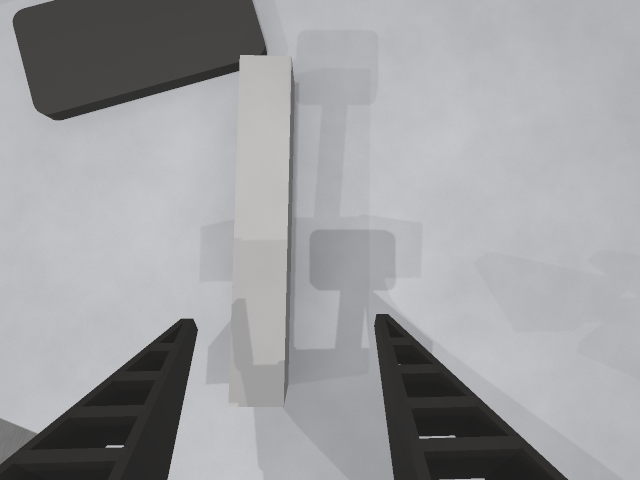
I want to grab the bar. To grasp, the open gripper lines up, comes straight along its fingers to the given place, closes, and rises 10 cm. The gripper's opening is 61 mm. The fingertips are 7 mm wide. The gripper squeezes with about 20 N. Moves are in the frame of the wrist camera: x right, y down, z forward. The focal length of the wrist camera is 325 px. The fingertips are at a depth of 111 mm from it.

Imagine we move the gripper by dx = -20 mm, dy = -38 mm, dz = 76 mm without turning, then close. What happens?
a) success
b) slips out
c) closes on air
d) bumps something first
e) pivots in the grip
a

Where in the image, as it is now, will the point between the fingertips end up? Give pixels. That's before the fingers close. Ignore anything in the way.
(264, 222)
